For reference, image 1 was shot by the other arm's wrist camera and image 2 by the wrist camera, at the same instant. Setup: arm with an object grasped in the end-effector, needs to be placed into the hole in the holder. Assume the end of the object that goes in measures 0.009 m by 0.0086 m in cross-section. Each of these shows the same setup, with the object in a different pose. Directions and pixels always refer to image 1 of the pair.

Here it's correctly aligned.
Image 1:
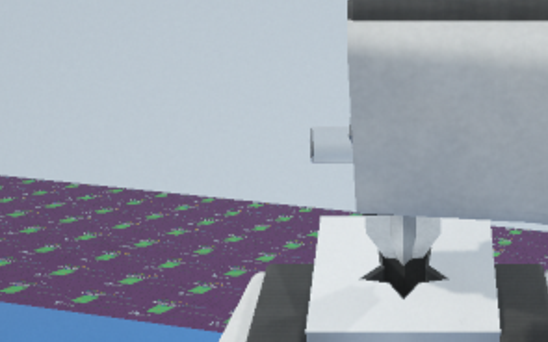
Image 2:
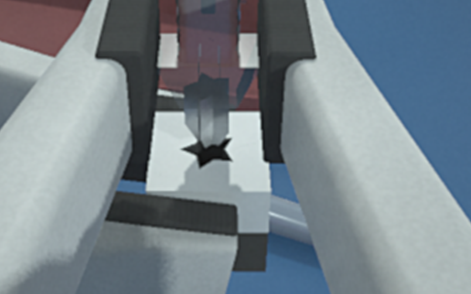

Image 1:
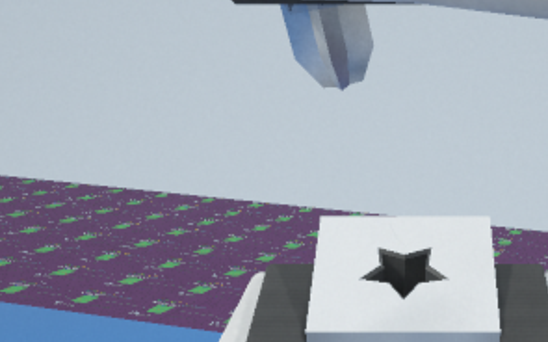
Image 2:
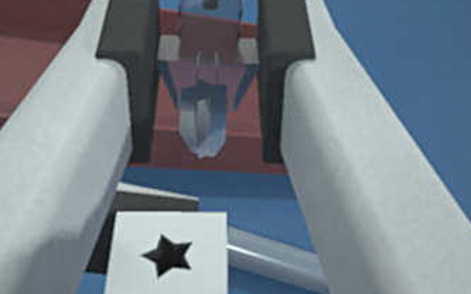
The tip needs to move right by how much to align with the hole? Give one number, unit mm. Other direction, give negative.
6
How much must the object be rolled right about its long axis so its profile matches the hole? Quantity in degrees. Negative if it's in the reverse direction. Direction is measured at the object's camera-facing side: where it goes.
0
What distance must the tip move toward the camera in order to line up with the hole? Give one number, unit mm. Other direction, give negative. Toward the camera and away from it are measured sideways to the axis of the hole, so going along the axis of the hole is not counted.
7
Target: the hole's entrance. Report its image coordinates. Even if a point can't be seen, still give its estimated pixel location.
[404, 270]

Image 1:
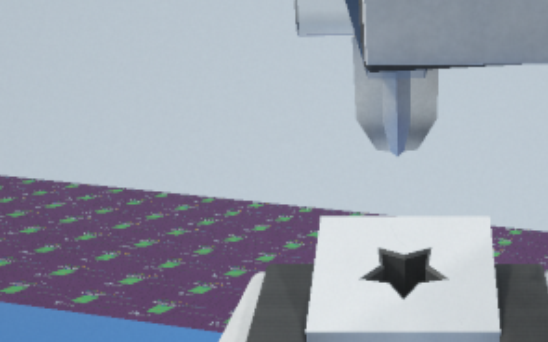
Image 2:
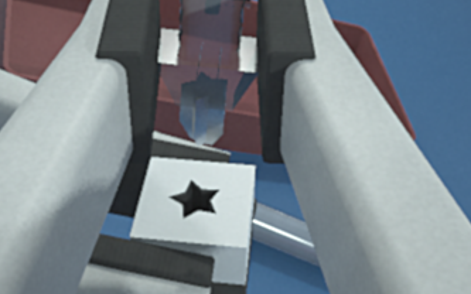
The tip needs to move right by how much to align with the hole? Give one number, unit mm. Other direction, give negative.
1
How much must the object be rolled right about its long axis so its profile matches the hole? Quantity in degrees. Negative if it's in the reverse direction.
-2
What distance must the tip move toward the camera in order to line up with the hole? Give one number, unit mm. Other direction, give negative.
2
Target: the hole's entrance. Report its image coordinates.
[404, 270]

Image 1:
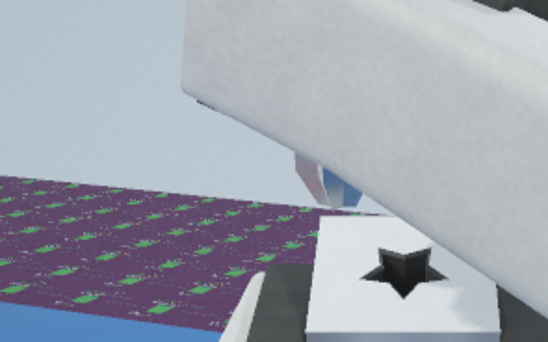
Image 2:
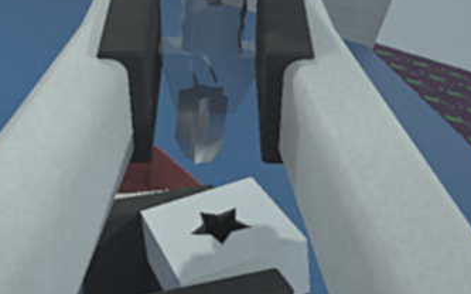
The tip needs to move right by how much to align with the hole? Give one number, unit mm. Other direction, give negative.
8
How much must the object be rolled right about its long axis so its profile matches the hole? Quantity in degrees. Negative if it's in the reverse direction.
14
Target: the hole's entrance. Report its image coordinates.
[404, 270]

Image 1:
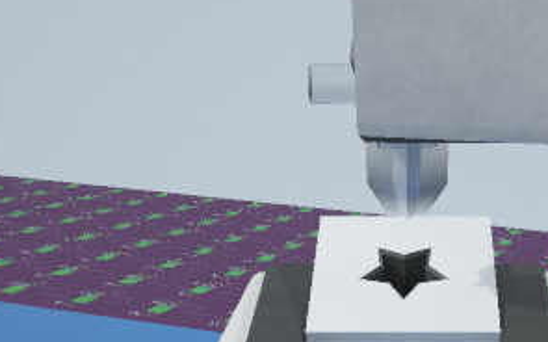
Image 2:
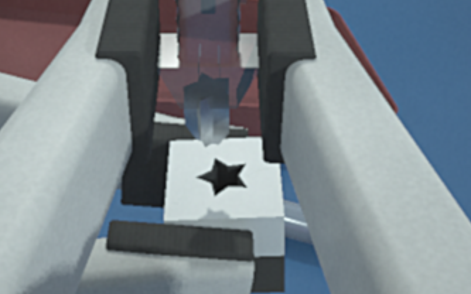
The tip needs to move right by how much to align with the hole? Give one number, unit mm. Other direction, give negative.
0
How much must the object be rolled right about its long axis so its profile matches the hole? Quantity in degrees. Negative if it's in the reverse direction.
0
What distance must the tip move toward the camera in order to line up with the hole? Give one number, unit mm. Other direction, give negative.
-2
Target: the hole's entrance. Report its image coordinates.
[404, 270]
